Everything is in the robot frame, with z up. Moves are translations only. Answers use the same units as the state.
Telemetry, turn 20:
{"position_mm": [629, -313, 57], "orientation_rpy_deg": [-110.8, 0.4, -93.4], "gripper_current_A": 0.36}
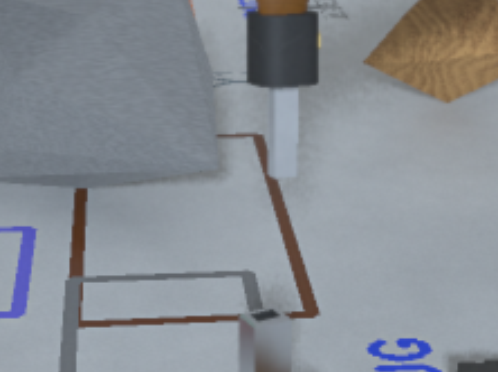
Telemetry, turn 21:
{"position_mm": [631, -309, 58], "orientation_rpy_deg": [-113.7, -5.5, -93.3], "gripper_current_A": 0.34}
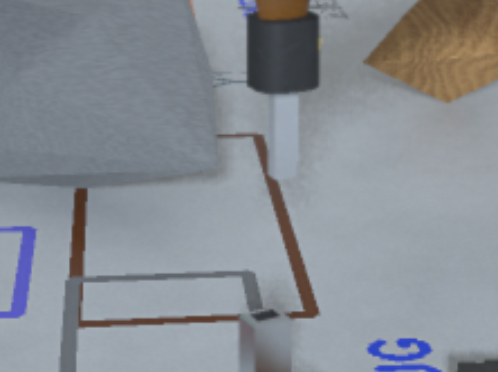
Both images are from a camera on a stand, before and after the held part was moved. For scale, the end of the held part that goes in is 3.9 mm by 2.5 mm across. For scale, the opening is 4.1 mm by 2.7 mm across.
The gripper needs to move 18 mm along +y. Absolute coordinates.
[631, -291, 58]
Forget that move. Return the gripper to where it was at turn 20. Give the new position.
[629, -313, 57]
